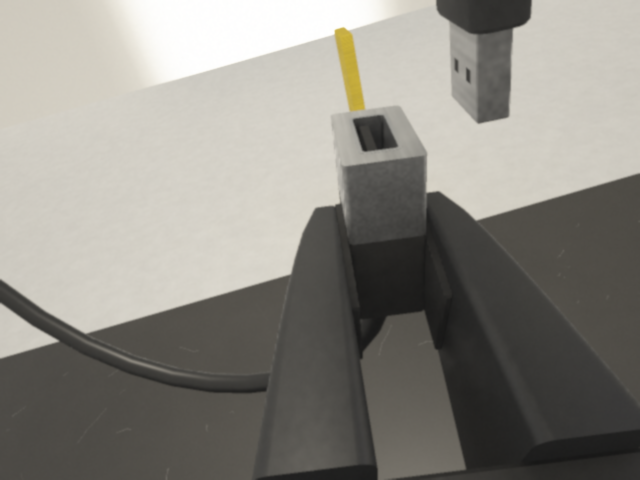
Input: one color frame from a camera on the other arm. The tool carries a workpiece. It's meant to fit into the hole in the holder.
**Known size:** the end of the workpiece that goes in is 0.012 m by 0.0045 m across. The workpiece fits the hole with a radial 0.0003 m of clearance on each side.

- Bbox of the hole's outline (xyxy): [351, 114, 399, 152]
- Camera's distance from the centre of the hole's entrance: 7.0 cm
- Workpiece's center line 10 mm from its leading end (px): (478, 33)
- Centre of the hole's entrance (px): (373, 132)
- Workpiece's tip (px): (478, 106)

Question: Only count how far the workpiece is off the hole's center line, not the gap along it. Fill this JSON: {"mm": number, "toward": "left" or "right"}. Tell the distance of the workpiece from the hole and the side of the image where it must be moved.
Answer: {"mm": 14.9, "toward": "left"}

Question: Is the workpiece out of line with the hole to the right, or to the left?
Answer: right

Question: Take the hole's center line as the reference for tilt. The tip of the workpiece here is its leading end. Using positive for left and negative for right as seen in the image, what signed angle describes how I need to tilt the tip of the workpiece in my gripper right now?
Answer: 4.5°

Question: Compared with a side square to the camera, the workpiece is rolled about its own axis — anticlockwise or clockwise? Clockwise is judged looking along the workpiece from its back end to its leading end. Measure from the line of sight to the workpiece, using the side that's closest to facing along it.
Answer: Anticlockwise
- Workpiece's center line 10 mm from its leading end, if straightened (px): (484, 33)
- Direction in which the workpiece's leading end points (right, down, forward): [0.19, 0.80, 0.57]

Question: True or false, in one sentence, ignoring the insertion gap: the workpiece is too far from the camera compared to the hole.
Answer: True, it is too far from the camera.
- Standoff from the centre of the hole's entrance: 1.8 mm
